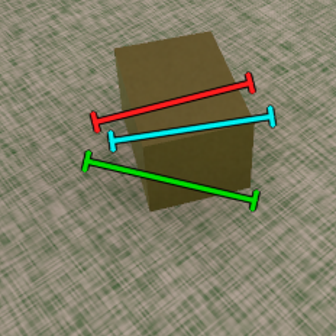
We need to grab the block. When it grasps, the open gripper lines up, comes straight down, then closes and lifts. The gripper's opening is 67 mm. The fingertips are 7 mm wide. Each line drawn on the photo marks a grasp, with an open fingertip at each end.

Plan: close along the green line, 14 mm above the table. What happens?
It slips out as the fingers close.
